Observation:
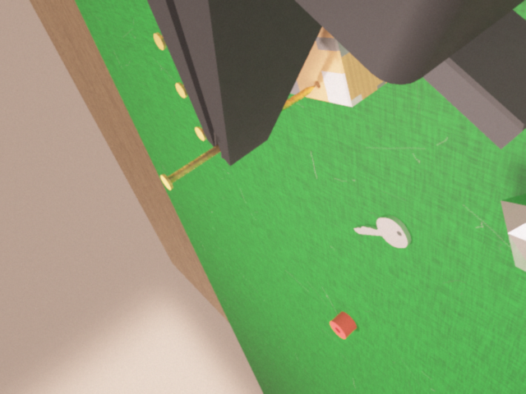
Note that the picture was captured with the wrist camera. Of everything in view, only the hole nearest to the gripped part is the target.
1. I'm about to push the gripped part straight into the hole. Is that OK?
Yes. It's lined up and straight, so guide it straight in.
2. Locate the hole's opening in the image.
[317, 84]
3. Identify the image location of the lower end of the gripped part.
[315, 85]
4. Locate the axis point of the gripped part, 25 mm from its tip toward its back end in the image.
[268, 116]
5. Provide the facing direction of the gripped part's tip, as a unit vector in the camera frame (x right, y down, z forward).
[0.75, -0.55, 0.36]
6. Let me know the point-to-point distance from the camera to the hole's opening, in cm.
19.2 cm
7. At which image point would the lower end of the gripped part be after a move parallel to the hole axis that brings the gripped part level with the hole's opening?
[317, 84]
